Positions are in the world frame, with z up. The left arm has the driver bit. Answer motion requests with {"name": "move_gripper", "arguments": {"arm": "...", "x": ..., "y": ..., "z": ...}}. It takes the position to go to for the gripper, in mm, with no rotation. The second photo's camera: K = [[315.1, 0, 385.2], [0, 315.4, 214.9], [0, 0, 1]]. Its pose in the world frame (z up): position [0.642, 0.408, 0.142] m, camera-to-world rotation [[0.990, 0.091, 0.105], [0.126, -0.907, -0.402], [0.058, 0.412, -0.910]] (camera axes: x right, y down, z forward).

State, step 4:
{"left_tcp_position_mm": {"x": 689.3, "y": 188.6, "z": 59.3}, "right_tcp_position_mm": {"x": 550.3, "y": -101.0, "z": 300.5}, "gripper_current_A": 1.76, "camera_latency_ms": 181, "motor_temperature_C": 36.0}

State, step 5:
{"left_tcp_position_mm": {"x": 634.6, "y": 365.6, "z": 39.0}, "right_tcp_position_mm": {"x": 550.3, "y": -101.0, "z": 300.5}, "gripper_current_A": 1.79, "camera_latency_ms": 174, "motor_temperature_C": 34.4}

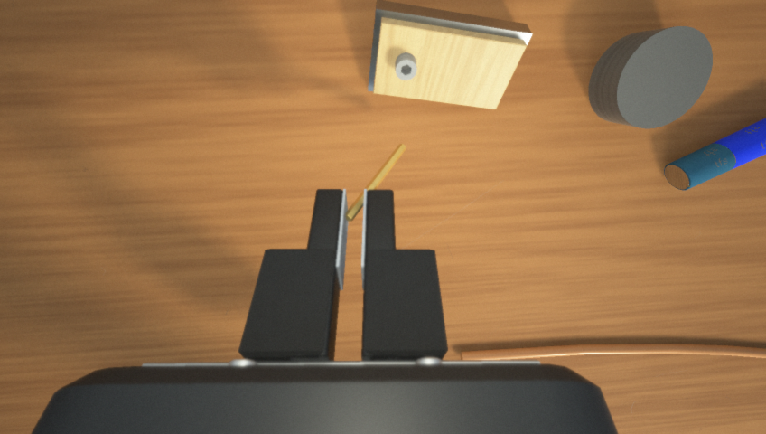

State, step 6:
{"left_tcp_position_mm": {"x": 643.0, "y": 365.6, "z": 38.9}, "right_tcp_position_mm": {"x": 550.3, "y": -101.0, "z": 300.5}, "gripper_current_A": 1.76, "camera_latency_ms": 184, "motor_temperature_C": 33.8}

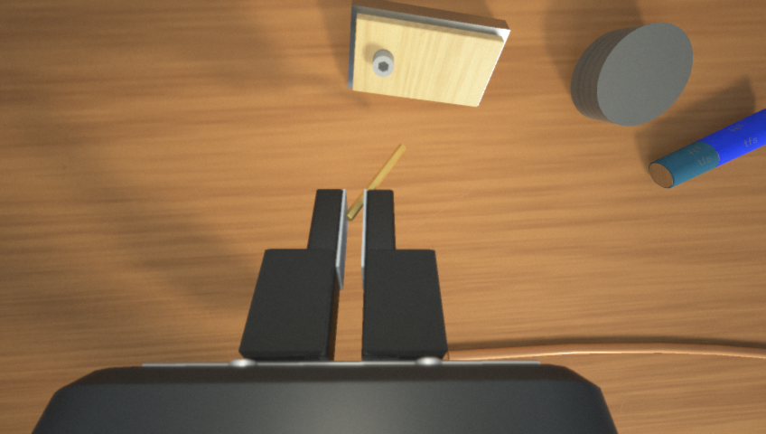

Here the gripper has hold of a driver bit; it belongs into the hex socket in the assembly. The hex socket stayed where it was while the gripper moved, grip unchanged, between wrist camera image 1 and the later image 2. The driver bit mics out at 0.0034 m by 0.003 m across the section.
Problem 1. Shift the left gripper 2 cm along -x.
{"name": "move_gripper", "arguments": {"arm": "left", "x": 623.0, "y": 365.6, "z": 38.9}}
